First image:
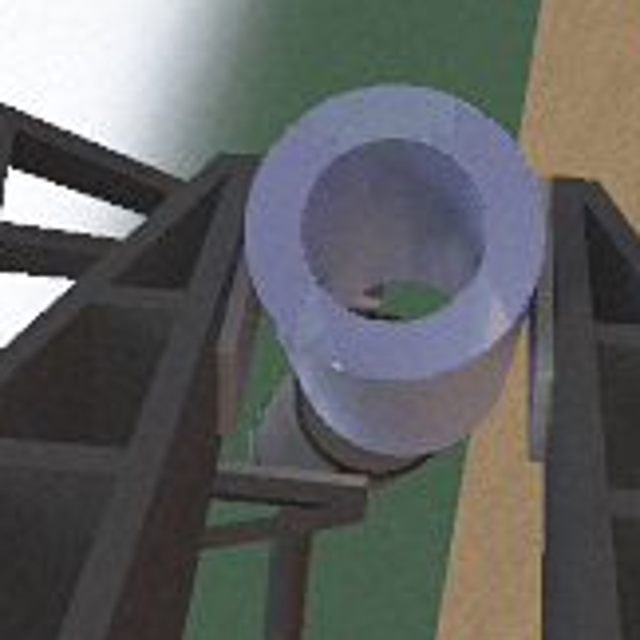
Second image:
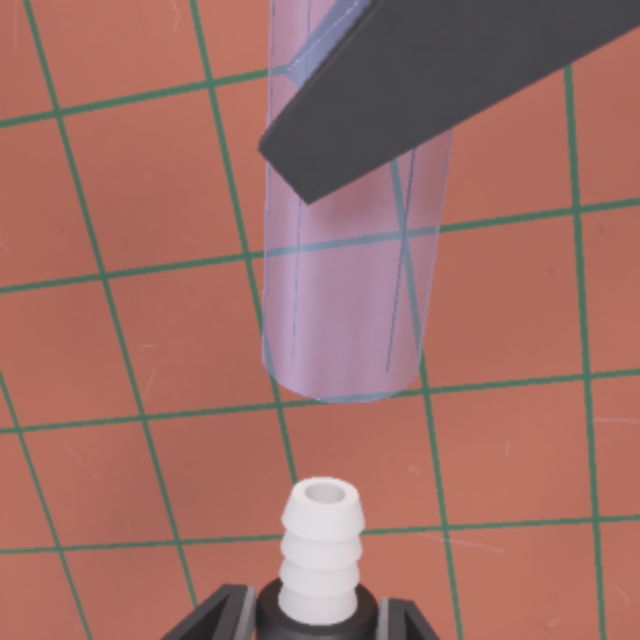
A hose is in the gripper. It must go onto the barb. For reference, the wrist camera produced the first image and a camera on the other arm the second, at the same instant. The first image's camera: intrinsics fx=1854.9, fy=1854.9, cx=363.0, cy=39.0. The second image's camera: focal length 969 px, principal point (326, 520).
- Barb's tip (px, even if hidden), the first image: (402, 371)
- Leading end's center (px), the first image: (403, 346)
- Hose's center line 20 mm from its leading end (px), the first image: (399, 292)
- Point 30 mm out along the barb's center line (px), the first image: (480, 301)
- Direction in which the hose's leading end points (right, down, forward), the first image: [0.03, 0.31, 0.95]
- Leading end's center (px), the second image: (340, 361)
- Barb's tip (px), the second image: (325, 493)
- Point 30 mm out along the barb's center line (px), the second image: (346, 189)
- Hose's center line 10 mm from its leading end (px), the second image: (349, 260)
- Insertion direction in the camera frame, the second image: [-0.06, 0.86, 0.51]
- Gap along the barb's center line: 15.1 mm
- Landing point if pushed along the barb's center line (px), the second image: (330, 504)
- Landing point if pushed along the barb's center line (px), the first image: (372, 376)

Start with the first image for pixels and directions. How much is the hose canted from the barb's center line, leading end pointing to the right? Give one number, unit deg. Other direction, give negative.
10

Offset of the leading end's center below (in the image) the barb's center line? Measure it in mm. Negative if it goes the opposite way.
0.5

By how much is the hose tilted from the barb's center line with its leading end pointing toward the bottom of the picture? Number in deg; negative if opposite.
0

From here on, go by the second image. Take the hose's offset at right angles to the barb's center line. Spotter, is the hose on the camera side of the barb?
Yes

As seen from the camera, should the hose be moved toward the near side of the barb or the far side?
far
